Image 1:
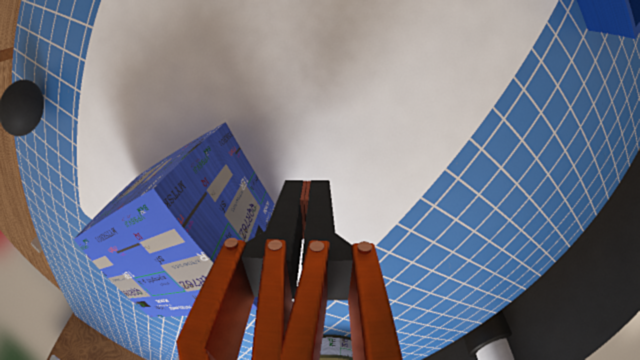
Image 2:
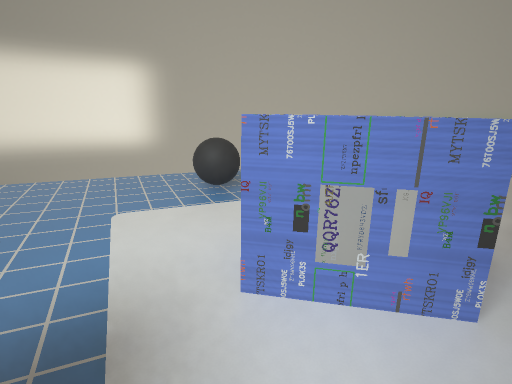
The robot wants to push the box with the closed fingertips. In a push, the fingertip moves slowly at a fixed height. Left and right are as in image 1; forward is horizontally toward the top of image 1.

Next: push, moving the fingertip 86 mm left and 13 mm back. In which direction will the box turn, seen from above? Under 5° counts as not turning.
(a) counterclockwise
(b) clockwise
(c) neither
a

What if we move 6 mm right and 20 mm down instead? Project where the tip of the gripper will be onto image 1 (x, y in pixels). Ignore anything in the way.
(320, 180)

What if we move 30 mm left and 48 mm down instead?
(268, 158)

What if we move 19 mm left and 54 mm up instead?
(243, 284)

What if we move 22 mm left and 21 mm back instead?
(269, 230)
